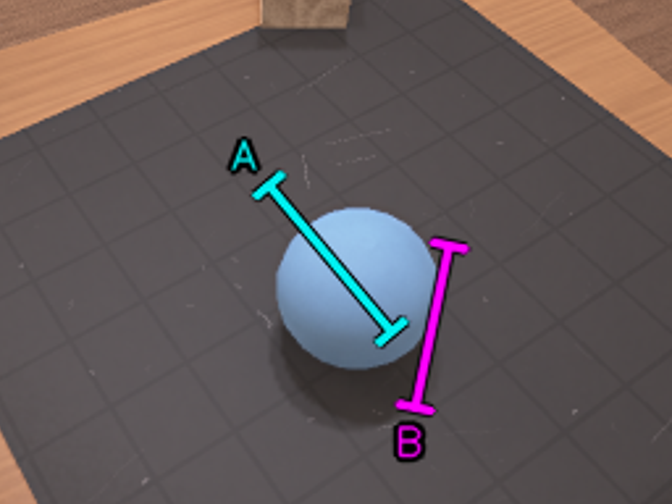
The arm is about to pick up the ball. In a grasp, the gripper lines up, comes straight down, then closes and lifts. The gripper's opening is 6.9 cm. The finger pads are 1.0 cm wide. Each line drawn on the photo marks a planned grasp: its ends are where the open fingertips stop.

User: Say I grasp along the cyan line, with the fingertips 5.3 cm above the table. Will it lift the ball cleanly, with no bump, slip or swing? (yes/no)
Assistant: no
